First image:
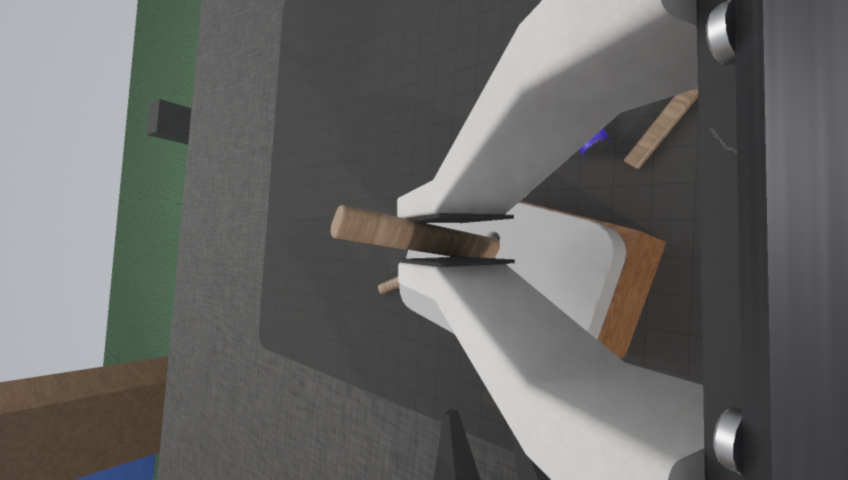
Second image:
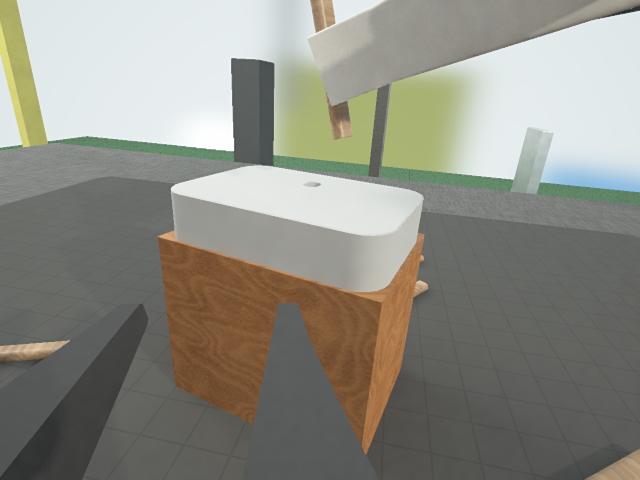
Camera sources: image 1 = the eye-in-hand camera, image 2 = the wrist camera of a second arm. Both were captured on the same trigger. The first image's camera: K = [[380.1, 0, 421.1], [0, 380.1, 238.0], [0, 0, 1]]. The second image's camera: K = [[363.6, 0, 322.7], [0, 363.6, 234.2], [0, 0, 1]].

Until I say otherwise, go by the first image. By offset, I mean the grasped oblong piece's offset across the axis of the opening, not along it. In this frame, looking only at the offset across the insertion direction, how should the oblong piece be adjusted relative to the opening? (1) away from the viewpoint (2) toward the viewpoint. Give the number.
1

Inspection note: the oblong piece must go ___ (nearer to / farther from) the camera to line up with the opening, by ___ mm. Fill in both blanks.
Farther from, 10.4 mm

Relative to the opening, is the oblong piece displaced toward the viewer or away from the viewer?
Toward the viewer

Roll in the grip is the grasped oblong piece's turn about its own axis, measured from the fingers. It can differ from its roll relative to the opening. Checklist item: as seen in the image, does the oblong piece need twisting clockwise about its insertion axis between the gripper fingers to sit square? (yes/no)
No

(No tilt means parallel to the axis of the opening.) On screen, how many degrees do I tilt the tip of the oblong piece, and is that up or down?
4°, up

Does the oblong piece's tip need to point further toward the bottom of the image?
No

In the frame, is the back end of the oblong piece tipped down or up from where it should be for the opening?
up

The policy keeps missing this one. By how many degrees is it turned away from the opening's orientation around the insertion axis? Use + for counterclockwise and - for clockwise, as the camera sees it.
-14°

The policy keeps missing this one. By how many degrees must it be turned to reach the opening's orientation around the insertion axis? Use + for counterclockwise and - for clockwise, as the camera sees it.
14°

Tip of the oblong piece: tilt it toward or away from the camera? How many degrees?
Away, 15°

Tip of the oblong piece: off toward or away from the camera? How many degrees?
Toward, 15°

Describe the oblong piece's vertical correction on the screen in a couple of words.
Move it up

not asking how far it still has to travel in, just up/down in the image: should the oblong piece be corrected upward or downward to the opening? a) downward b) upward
b

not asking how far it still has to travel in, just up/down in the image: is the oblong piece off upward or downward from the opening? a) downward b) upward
a
